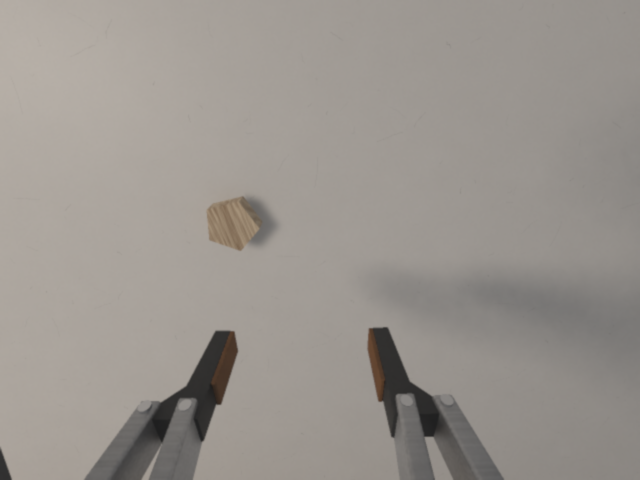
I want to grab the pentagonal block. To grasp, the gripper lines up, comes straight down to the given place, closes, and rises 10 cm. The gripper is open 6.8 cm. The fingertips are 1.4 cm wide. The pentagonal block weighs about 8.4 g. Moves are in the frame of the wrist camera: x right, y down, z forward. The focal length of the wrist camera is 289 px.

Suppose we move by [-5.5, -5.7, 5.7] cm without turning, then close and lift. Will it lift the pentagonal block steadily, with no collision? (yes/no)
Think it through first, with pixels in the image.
Open fingertips: [183, 233] and [278, 231]
Their height above the table: 2.0 cm
Way in: clear.
Between the pads: nothing. They close 0.6 cm short of it.
Answer: no

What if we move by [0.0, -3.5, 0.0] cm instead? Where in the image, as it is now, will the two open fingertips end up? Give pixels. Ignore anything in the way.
[236, 272] and [367, 270]

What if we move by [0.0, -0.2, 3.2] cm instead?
[251, 320] and [359, 318]
